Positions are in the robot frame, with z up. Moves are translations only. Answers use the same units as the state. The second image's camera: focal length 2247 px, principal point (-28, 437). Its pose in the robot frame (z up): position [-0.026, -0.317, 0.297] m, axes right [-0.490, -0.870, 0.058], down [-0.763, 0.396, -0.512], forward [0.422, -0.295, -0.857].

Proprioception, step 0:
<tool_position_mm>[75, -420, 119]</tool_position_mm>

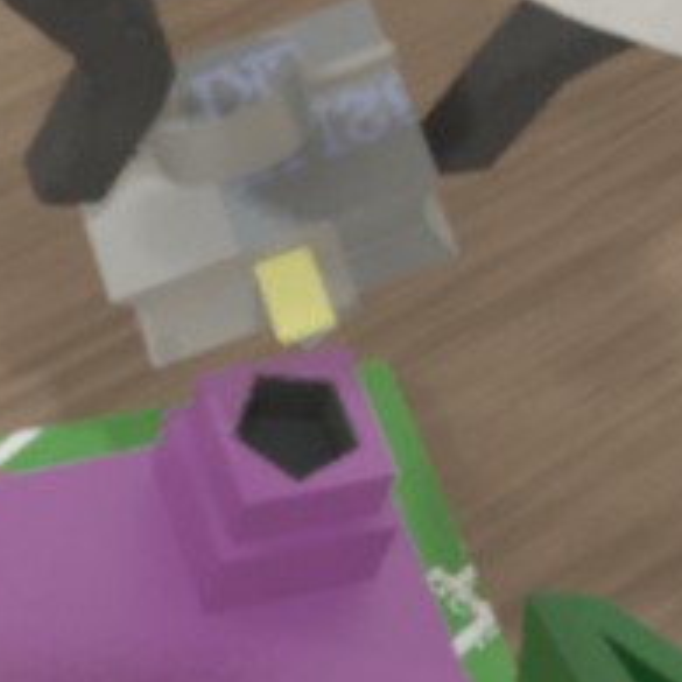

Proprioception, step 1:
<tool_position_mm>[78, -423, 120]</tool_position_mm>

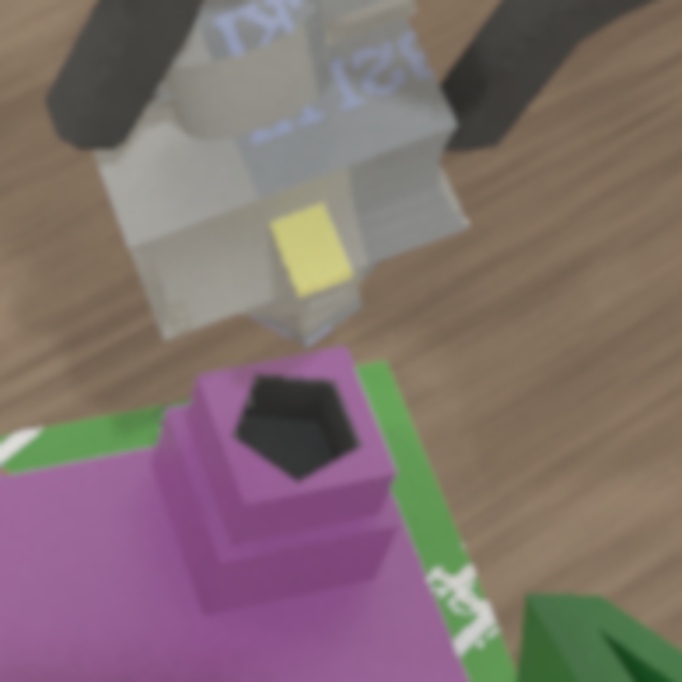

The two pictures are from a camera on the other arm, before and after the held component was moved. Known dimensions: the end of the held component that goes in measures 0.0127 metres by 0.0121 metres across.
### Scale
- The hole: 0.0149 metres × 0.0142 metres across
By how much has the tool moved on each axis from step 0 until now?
[3, -3, 1]

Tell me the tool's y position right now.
-423 mm

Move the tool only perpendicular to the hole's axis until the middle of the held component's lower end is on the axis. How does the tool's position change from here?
[-5, 0, 0]
